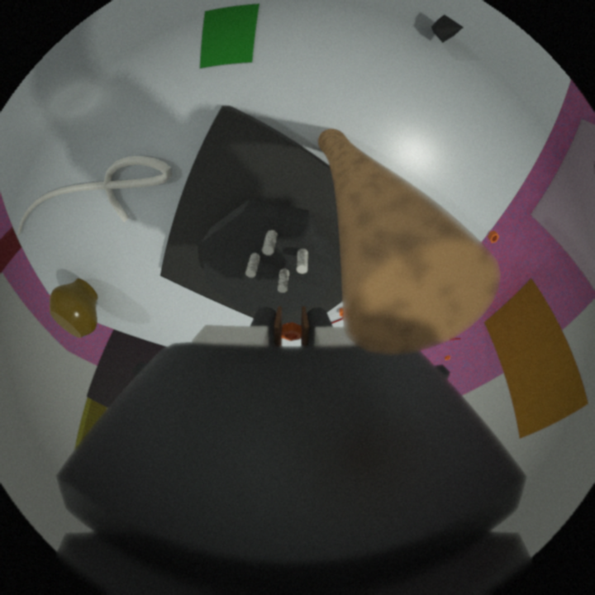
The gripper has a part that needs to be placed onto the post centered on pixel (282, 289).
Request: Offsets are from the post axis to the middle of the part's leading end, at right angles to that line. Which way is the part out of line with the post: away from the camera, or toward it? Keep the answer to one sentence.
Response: It is out of line toward the camera.

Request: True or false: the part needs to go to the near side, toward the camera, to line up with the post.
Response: False

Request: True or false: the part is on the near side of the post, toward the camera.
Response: True

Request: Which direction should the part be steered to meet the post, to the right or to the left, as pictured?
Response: It should be steered to the left.
